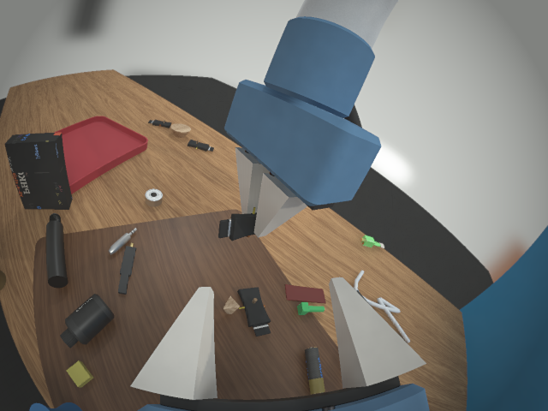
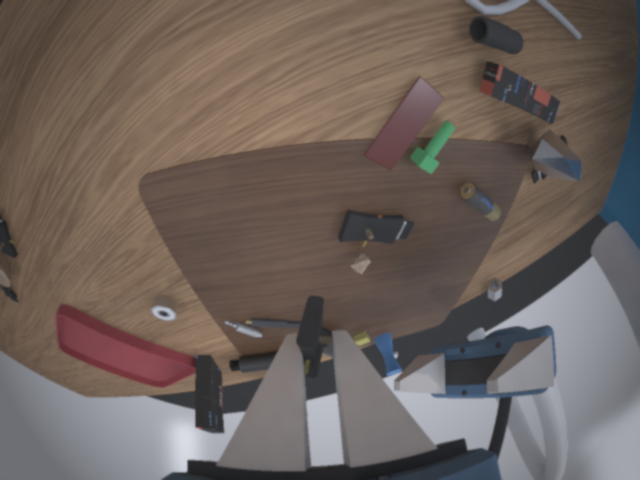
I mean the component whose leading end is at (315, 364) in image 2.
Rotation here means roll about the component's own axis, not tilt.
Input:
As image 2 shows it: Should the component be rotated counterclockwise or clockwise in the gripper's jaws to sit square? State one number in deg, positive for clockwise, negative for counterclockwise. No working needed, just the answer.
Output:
-15

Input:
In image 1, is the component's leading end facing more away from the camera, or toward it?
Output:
toward

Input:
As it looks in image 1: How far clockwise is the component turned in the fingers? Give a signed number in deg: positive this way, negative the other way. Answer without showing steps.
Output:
-15

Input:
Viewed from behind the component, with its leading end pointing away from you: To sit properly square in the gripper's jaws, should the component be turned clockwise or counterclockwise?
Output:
counterclockwise

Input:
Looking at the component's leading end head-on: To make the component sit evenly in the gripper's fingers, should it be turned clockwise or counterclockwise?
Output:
clockwise
